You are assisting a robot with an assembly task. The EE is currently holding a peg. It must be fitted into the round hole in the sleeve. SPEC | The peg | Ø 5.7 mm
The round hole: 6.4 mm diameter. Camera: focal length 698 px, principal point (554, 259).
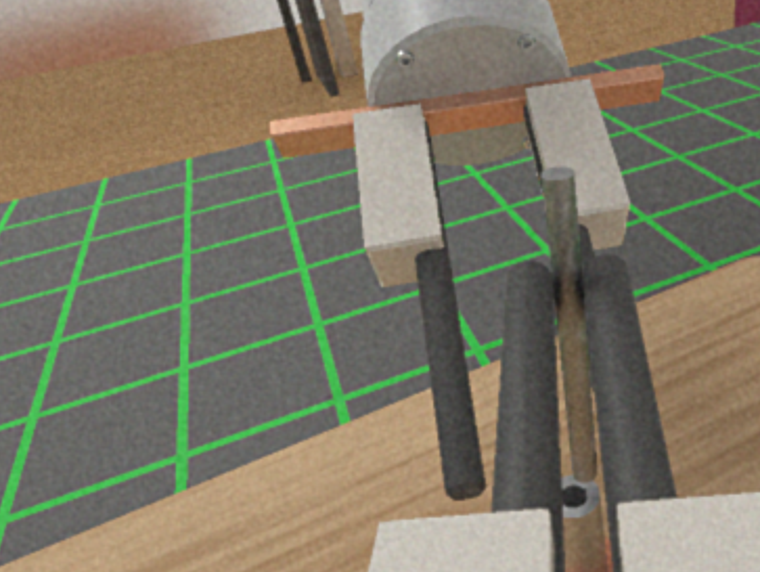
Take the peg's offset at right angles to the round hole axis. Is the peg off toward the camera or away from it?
away
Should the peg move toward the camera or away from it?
toward
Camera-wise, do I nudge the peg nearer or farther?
nearer
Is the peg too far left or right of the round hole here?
right
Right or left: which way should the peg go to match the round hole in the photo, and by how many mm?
Left, 3.3 mm
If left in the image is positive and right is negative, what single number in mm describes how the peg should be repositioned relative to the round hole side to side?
+3.3 mm
